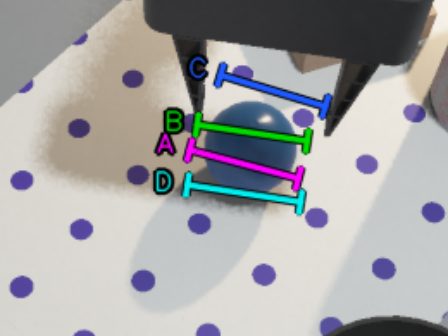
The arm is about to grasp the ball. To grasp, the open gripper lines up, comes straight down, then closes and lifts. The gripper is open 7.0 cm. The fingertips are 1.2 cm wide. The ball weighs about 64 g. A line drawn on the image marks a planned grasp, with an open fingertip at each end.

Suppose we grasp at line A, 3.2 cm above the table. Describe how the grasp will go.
It's held firmly, and lifts cleanly.
